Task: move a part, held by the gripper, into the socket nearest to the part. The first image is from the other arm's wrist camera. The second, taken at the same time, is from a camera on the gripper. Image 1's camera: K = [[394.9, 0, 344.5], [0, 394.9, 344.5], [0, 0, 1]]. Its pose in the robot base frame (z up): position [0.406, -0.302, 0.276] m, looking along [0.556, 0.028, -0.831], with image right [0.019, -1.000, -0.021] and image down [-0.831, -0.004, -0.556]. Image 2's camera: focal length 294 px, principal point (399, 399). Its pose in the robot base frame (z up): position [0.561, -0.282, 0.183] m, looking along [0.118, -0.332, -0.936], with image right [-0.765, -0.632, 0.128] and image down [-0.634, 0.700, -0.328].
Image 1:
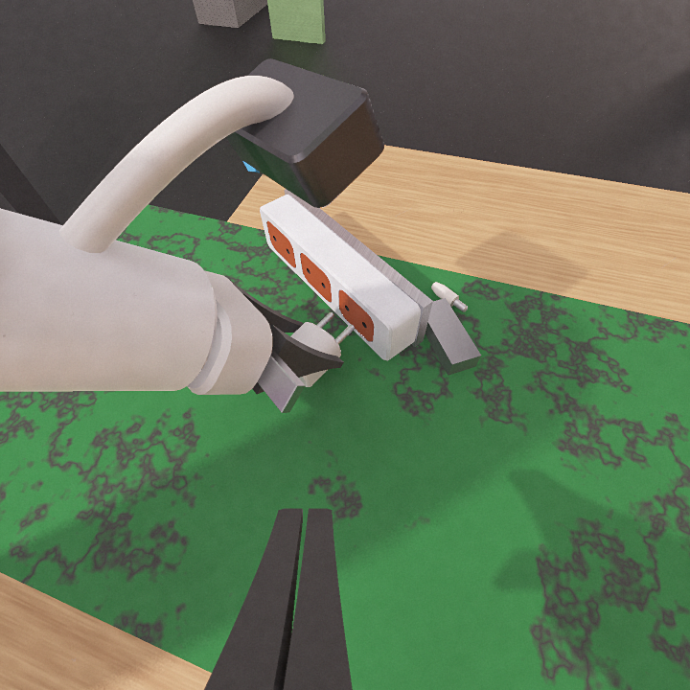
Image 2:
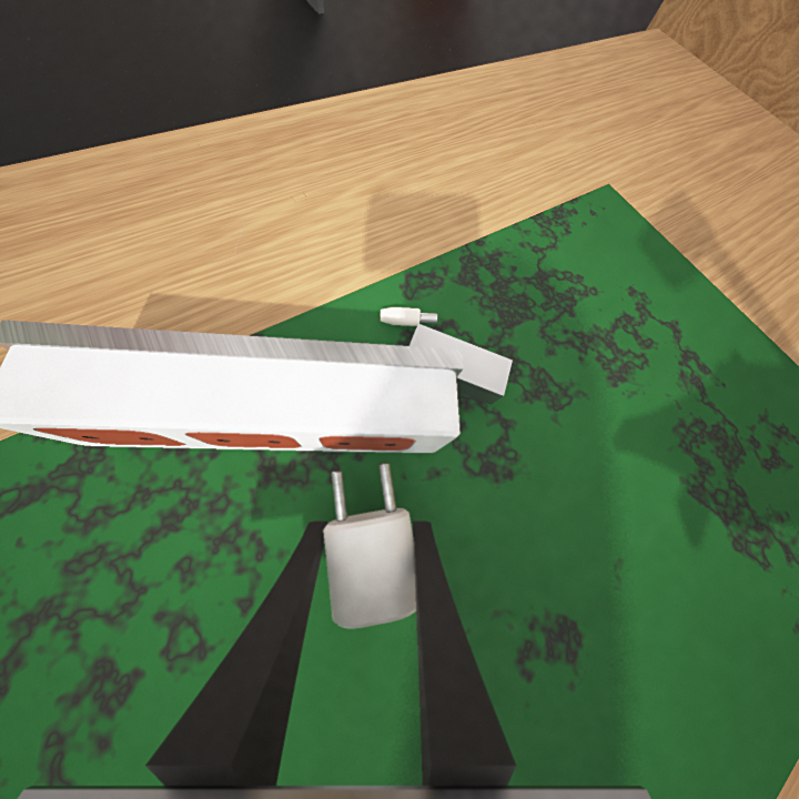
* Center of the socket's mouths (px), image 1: (355, 316)
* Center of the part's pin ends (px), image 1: (342, 320)
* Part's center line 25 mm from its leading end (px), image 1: (317, 344)
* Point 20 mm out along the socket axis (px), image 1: (332, 331)
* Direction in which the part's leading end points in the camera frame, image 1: [0.66, -0.67, 0.35]
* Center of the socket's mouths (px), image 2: (367, 444)
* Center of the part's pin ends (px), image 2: (360, 467)
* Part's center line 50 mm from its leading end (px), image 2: (379, 608)
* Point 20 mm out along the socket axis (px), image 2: (365, 494)
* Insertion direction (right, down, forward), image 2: [0.00, -0.94, 0.33]
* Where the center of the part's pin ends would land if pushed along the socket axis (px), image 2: (361, 443)
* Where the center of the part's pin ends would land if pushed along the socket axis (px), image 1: (353, 313)
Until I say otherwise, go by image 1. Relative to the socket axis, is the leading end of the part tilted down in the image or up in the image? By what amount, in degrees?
Up, 11 degrees
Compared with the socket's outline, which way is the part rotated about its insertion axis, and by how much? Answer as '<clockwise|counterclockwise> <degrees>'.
counterclockwise 7
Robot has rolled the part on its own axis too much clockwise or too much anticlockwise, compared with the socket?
anticlockwise
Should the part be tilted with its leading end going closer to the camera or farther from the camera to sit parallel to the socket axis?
Closer
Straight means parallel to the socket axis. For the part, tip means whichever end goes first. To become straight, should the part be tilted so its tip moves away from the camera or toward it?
It should be tilted so its tip moves toward the camera.
